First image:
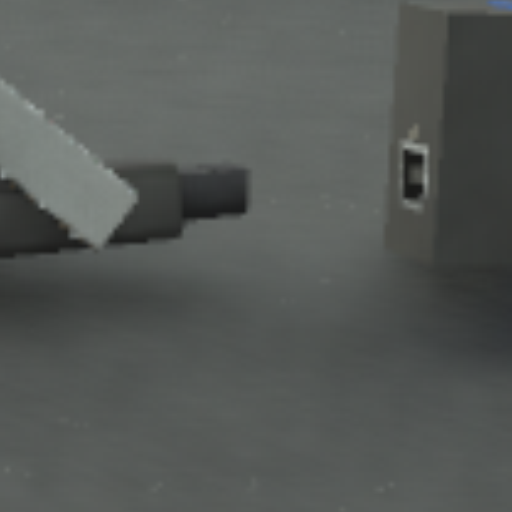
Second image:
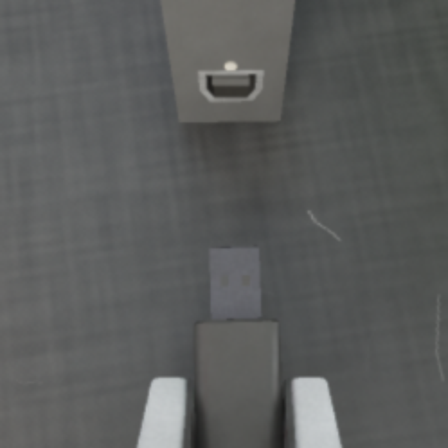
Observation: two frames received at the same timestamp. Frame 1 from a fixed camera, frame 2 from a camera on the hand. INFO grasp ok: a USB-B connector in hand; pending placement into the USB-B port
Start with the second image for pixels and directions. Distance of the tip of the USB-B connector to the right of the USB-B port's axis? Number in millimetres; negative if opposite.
0.0
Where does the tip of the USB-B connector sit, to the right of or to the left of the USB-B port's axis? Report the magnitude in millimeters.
0.0 mm
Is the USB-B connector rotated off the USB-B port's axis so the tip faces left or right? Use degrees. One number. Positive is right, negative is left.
-1
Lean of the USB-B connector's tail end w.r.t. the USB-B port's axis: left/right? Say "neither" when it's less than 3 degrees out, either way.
neither
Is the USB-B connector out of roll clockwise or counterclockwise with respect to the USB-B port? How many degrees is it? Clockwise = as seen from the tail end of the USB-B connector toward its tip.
0 degrees
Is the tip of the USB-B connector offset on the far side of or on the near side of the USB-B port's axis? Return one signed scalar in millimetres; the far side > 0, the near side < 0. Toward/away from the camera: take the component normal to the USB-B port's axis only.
2.2
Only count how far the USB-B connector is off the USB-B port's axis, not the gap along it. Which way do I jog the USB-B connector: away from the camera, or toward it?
toward
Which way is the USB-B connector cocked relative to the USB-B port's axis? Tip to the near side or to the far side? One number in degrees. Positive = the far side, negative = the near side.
-6
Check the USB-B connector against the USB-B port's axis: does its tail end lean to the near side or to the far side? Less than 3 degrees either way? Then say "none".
far side
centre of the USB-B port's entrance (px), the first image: (413, 176)
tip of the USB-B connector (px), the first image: (240, 188)
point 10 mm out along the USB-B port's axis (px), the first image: (355, 175)
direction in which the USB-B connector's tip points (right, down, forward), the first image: [0.93, -0.11, 0.35]
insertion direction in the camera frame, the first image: [0.93, 0.00, 0.36]
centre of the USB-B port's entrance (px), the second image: (231, 86)
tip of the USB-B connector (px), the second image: (234, 250)
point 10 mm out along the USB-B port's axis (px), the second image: (232, 138)
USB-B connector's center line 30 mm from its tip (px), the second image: (239, 435)
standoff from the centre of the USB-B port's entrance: 29.4 mm
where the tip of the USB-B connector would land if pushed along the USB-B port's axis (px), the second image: (231, 92)
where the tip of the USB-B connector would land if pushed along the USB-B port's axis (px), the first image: (412, 189)
